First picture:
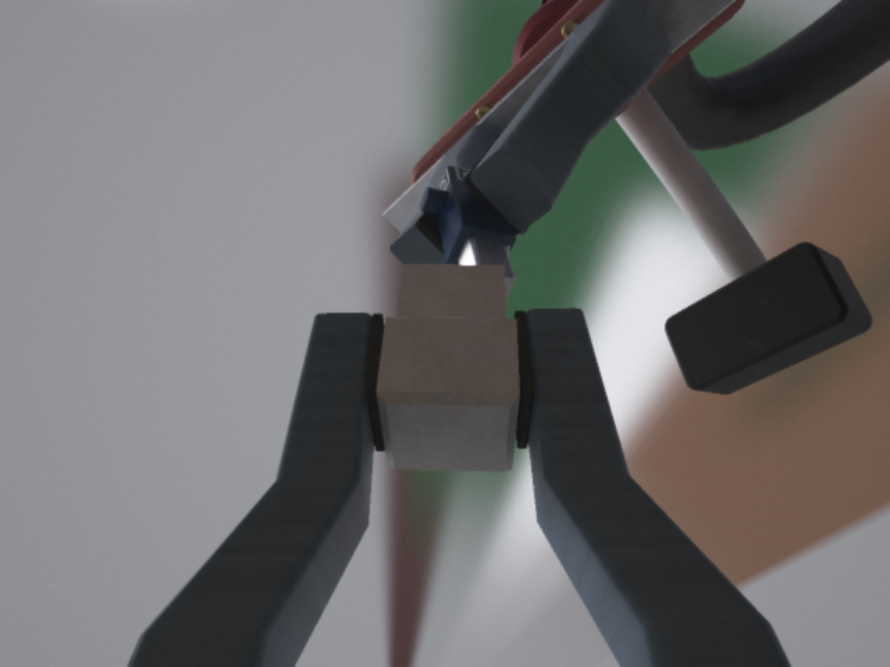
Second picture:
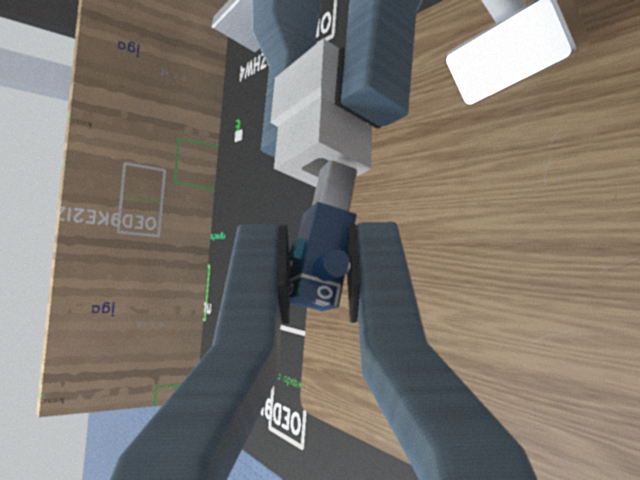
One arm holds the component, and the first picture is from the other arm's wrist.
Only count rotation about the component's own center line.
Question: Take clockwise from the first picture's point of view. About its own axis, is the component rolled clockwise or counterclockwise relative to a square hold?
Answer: counterclockwise
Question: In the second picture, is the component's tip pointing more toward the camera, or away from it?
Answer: away
